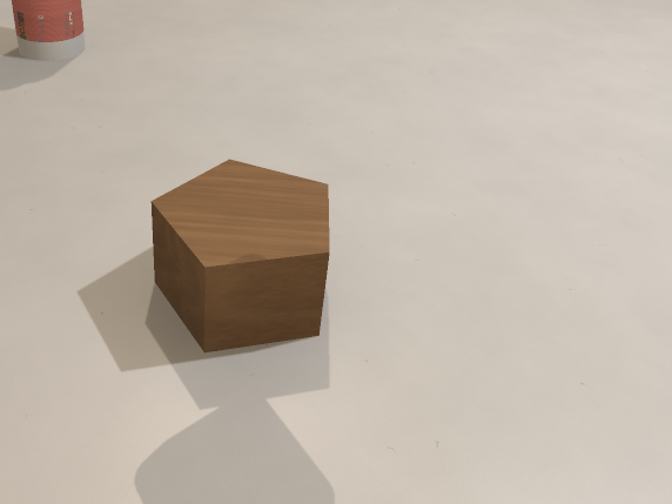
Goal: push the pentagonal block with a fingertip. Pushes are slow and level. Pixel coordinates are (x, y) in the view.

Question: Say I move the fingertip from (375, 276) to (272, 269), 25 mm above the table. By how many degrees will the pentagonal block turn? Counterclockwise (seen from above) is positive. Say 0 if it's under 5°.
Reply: -18
